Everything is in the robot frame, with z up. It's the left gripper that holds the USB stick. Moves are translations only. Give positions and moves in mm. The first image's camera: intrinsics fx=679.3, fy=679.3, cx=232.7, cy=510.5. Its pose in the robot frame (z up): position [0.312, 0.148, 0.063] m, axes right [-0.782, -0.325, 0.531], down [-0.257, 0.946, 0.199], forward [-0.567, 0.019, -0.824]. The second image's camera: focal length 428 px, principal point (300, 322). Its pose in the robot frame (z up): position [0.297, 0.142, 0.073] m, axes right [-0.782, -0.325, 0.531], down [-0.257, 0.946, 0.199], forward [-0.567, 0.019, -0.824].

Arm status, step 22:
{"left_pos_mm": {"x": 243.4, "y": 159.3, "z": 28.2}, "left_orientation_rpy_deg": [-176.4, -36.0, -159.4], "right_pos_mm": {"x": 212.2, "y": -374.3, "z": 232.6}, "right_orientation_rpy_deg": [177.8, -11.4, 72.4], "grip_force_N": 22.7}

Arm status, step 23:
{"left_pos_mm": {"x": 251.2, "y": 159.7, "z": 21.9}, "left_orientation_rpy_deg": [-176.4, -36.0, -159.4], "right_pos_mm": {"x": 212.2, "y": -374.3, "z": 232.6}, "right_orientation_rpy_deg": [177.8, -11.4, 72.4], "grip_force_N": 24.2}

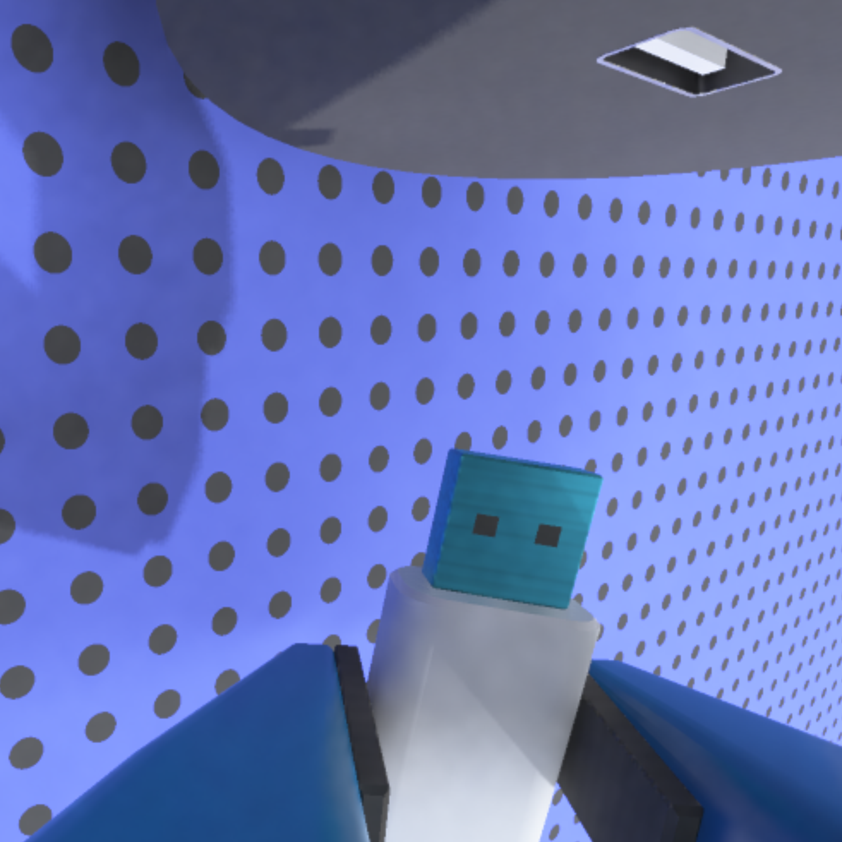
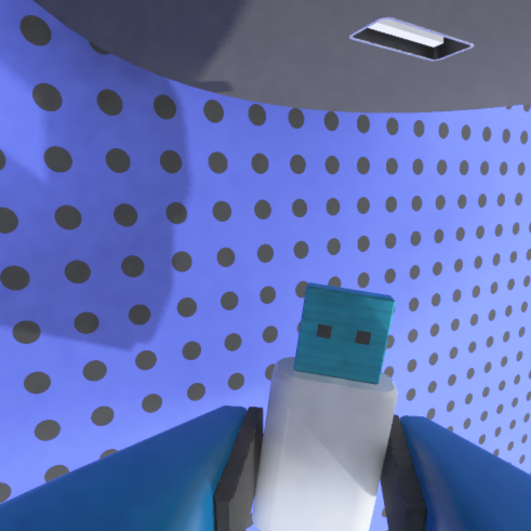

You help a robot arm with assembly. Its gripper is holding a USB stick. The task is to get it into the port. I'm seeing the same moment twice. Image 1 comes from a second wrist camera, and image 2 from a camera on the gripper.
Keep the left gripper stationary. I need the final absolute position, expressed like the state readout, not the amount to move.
{"x": 251.2, "y": 159.7, "z": 21.9}
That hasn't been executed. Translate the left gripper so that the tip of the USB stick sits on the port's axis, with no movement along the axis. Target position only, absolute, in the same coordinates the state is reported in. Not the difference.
{"x": 251.2, "y": 159.7, "z": 31.3}
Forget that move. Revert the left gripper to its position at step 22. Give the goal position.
{"x": 243.4, "y": 159.3, "z": 28.2}
